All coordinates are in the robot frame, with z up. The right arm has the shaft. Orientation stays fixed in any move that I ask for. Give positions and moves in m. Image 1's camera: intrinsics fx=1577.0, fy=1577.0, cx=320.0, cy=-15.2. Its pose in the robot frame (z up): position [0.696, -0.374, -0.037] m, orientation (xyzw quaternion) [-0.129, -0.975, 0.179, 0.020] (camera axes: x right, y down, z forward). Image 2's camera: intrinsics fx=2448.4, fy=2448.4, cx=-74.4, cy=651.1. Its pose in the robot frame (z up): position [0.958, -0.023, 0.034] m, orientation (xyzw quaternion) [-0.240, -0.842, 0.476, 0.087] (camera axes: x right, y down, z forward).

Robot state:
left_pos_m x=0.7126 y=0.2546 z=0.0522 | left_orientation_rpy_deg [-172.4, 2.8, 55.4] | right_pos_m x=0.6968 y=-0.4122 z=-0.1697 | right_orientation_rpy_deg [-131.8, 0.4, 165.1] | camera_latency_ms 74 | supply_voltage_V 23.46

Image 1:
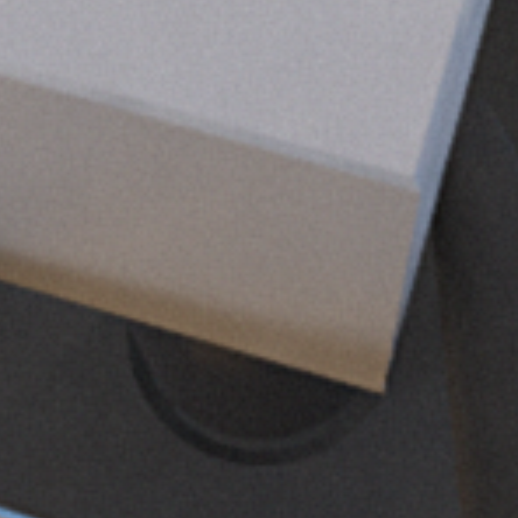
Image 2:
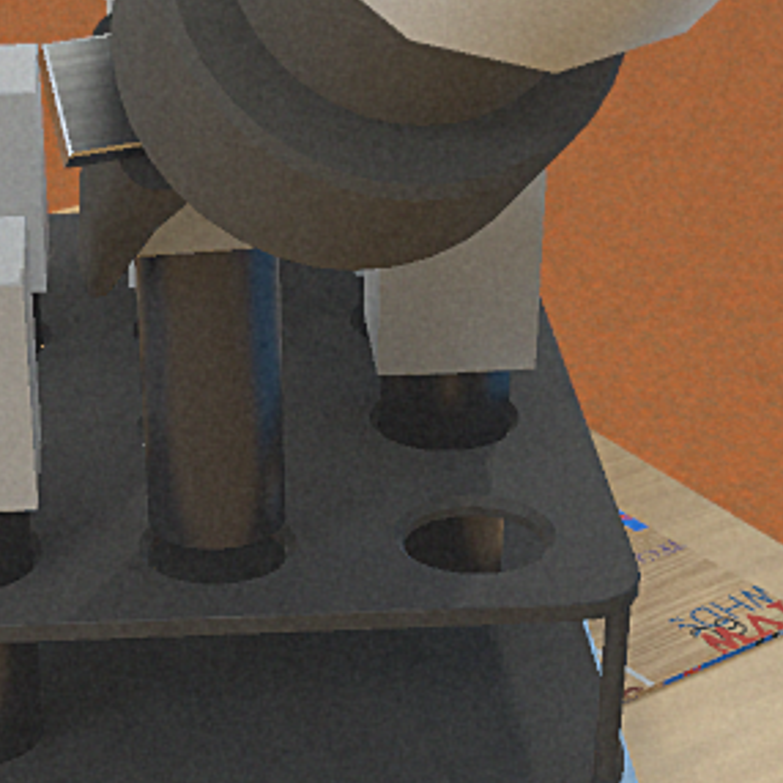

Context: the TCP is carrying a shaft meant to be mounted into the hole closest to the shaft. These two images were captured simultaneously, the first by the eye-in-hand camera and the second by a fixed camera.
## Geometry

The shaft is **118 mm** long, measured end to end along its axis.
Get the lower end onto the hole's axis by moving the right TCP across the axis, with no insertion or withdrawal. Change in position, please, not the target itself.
x=0.0000 y=0.0000 z=0.0000
